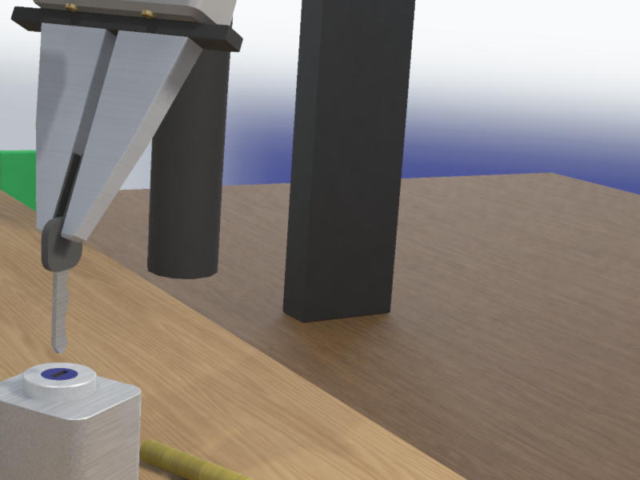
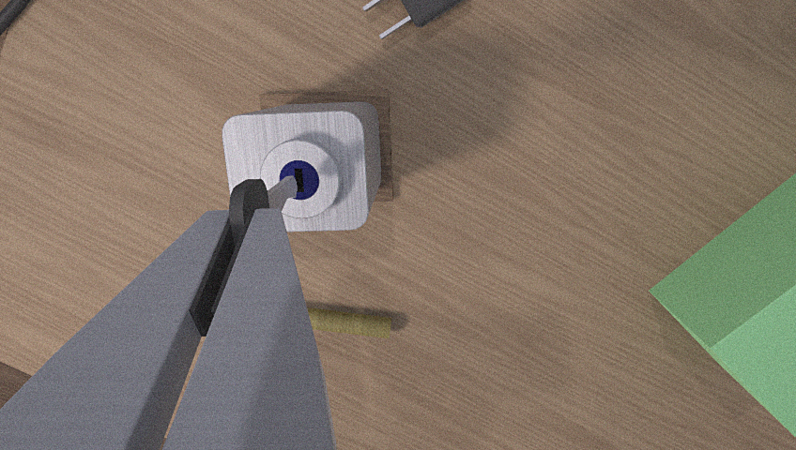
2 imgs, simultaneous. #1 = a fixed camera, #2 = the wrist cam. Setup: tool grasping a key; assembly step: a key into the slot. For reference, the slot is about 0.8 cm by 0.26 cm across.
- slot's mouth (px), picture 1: [59, 374]
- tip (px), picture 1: [59, 352]
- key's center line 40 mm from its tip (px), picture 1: [62, 245]
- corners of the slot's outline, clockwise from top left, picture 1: [49, 376], [63, 370], [69, 371], [55, 377]
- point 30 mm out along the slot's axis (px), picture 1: [60, 295]
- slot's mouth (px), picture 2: [299, 180]
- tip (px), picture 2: [293, 185]
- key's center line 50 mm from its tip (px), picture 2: [239, 233]
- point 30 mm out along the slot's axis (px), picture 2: [274, 201]
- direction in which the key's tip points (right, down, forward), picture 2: [0.04, -0.28, 0.96]
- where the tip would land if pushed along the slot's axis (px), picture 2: [299, 180]
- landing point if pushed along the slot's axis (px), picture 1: [59, 373]
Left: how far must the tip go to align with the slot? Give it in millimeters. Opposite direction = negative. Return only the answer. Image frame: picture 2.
+0.1
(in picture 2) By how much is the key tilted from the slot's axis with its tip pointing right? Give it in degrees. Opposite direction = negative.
0
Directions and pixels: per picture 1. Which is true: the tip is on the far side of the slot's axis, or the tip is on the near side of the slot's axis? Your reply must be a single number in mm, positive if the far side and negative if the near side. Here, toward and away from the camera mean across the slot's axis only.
+0.1
